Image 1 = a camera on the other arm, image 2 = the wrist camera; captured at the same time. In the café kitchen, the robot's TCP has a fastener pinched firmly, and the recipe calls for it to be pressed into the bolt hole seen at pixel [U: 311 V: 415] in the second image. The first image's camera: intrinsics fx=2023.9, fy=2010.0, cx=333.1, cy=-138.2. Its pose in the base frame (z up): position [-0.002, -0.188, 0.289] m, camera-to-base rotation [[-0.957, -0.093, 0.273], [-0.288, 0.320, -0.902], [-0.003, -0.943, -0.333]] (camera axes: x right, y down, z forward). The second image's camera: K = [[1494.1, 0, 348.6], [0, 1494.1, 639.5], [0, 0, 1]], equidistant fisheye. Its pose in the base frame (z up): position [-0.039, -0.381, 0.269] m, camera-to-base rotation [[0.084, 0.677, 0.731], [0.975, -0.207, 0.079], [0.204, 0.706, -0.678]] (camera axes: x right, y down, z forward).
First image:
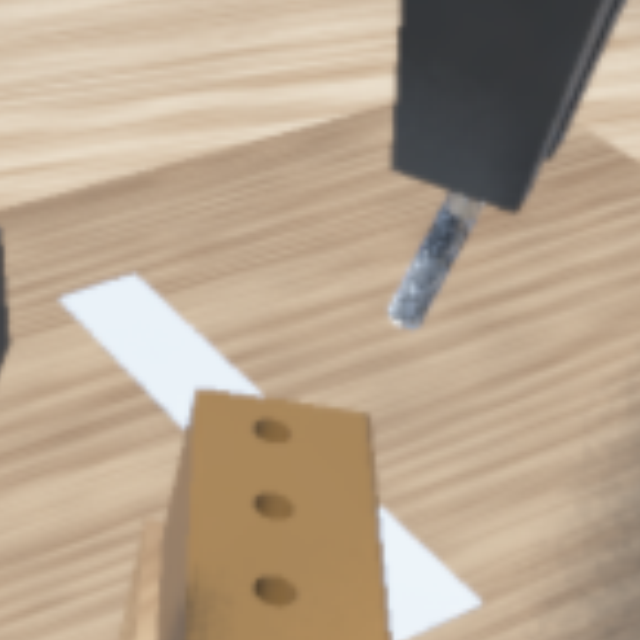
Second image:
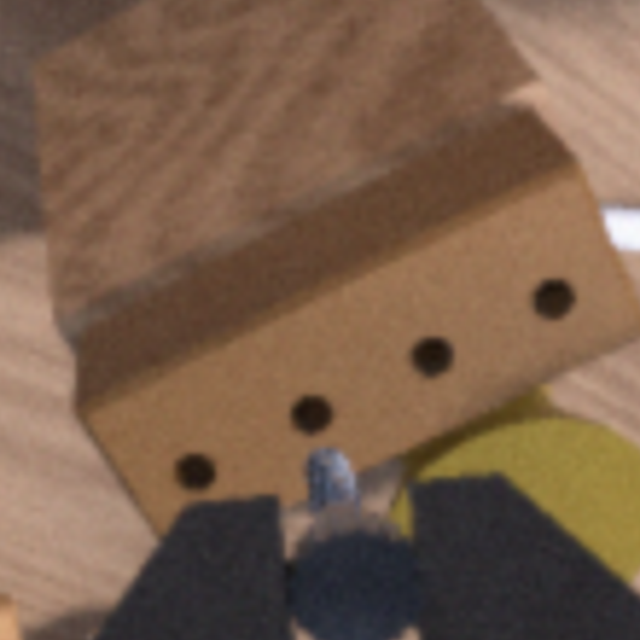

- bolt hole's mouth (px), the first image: (273,506)
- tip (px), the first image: (403,318)
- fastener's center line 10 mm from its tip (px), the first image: (441,245)
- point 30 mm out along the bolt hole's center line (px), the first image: (329,278)
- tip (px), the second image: (326,468)
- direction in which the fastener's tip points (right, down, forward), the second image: [-0.09, -0.40, 0.91]
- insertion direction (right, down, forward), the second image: [-0.12, -0.57, 0.81]
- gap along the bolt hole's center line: 28.2 mm
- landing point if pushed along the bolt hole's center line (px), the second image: (298,340)
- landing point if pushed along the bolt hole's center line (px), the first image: (348,532)
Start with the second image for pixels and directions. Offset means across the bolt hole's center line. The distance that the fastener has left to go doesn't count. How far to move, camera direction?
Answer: 8.8 mm away from the camera.
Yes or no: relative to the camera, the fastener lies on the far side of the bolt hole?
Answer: No
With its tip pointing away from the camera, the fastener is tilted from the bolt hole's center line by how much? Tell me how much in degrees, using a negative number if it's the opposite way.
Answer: 11
